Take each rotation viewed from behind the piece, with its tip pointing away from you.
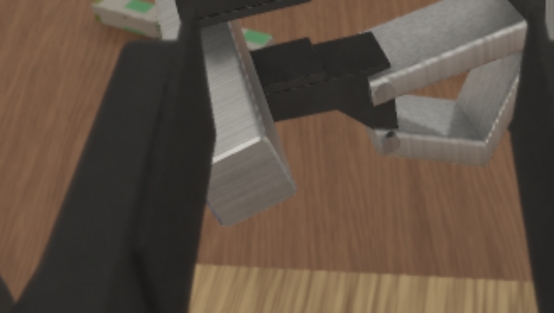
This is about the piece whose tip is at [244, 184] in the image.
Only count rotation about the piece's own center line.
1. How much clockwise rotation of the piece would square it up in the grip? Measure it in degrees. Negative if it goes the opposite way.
-13.9
